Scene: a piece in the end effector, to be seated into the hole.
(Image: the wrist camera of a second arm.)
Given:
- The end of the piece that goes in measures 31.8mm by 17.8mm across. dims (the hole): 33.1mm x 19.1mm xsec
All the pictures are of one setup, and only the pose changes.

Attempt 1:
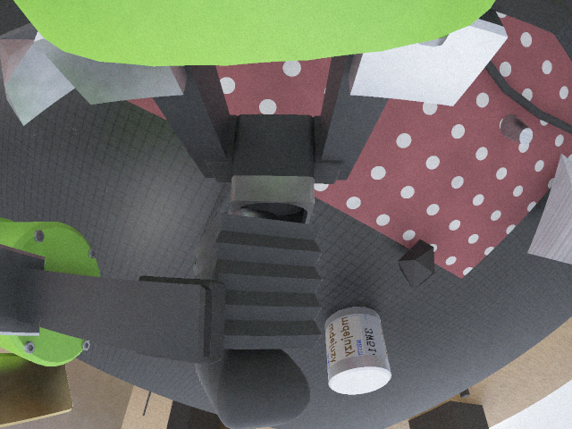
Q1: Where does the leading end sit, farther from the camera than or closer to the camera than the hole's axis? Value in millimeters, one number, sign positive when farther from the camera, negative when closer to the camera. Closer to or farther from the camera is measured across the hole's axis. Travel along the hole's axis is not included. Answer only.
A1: 1

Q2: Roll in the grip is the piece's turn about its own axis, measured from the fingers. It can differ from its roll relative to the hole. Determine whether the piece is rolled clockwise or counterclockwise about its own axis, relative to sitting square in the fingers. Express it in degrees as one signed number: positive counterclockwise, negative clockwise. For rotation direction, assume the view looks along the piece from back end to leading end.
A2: -29.3

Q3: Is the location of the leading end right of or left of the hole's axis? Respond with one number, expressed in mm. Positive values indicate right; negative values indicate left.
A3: -10

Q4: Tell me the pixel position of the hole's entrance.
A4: [273, 220]

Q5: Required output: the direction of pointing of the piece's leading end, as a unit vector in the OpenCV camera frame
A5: [0.02, -0.96, 0.29]

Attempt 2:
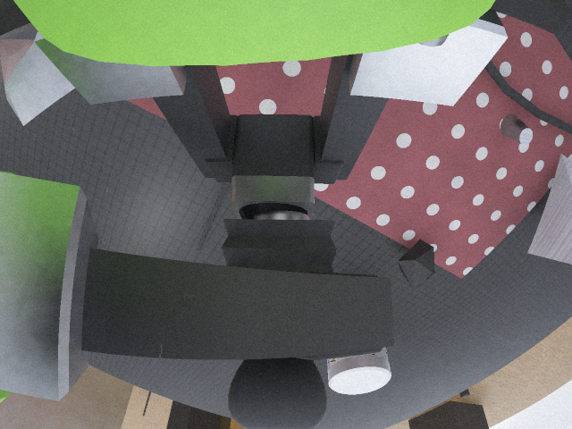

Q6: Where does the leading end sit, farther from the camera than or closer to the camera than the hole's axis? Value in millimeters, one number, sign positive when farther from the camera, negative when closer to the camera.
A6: 0

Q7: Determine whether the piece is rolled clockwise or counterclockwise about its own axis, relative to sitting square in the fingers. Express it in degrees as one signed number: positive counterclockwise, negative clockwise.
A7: 28.1

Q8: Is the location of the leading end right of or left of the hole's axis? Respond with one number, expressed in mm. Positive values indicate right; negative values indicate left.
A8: 3

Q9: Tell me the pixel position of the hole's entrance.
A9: [273, 220]

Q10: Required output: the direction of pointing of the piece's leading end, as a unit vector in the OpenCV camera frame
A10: [0.01, -0.96, 0.28]

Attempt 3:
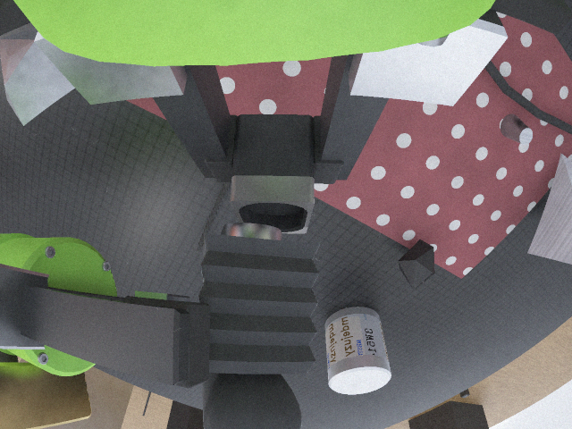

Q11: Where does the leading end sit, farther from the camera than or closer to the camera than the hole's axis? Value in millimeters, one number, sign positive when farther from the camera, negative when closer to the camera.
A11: -2

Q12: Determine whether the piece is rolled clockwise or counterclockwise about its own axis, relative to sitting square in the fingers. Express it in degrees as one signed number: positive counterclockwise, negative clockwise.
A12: -29.1

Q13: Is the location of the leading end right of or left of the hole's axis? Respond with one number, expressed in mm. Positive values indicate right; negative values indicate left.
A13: -8

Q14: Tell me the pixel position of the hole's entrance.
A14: [273, 220]

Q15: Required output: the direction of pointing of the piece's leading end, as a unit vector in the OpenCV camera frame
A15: [0.04, -0.96, 0.26]

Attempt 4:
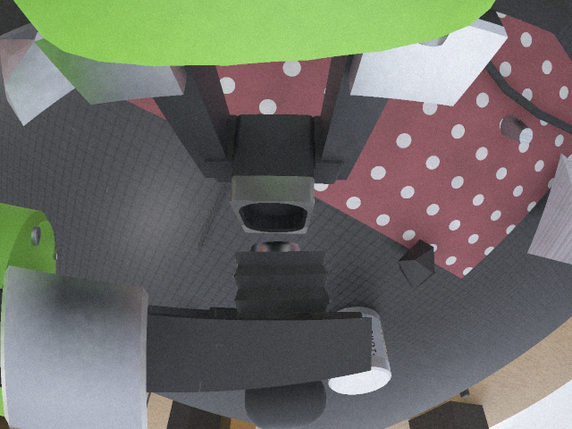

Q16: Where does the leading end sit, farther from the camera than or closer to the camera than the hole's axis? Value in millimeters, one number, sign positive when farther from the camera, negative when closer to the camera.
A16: 18

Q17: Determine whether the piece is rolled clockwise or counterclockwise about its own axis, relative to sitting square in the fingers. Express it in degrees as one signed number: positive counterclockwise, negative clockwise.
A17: 24.7

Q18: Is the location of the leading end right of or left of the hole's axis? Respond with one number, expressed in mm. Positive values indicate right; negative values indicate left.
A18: 0

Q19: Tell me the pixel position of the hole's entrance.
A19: [273, 220]

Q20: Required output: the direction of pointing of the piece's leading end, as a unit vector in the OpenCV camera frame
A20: [-0.04, -0.94, 0.33]

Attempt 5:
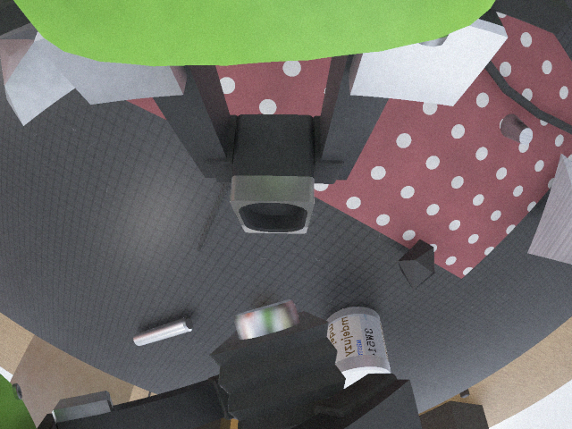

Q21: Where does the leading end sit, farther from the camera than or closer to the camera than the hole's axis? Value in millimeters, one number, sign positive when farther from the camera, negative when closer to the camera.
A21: -3

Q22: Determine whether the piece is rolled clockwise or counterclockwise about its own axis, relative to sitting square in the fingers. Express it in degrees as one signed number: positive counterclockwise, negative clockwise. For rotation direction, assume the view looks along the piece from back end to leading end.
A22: 31.3

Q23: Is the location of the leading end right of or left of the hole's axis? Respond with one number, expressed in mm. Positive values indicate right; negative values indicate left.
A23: -2

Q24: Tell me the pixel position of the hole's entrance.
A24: [273, 220]

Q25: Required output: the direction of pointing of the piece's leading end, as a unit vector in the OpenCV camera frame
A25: [-0.28, -0.93, 0.24]
